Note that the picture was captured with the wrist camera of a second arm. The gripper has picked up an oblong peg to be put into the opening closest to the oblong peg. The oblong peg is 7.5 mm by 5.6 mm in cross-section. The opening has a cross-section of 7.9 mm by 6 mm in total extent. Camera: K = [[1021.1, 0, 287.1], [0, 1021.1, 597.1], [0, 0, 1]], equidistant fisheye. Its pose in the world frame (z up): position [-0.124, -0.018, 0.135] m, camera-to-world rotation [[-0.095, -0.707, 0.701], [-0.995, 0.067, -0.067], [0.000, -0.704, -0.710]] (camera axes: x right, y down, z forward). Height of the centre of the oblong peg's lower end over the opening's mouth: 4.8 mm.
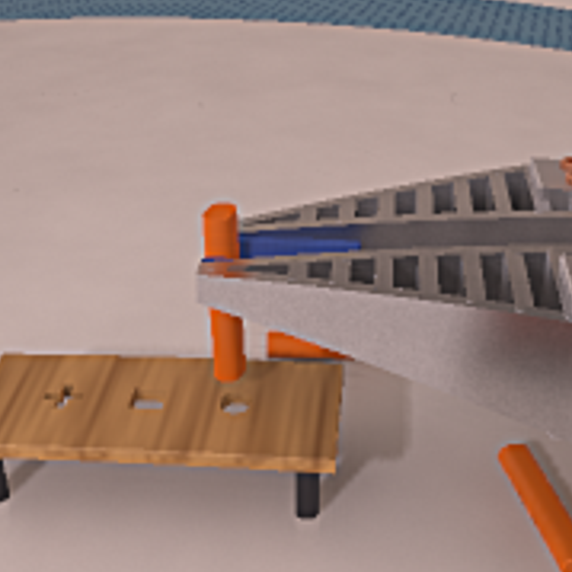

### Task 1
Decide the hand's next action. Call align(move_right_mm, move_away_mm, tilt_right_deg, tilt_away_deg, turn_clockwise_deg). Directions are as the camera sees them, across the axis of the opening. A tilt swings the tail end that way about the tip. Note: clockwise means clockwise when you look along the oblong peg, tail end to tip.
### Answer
align(0.8, -3.9, 1, 2, -17)
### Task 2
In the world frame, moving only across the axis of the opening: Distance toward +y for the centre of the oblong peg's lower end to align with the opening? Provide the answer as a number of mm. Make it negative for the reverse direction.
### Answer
-0.7
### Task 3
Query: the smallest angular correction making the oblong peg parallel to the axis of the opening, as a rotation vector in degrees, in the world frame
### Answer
[2, 2, 0]
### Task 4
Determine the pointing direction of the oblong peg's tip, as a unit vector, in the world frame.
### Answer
[0.04, -0.03, -1.00]
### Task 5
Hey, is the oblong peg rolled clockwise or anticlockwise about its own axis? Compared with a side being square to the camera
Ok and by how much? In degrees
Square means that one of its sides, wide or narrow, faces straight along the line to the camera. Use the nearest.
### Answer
Hard to tell from this view: somewhere between 44 degrees clockwise and 7 degrees clockwise. I'd look again from closer, or from another side.
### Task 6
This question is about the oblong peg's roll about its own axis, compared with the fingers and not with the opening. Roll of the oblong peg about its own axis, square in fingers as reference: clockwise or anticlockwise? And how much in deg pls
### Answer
Can't tell exactly from this view: probably between 46 degrees clockwise and 10 degrees clockwise. A closer look or another angle would help.
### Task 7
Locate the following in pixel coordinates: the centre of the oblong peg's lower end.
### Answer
[230, 372]
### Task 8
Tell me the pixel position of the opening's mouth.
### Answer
[235, 402]
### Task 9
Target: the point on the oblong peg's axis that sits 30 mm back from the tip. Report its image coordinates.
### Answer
[221, 242]
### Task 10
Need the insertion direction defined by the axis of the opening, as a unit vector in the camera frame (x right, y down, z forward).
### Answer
[0.00, 0.70, 0.71]
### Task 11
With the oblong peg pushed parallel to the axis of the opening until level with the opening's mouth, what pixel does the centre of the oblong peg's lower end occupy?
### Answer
[231, 392]
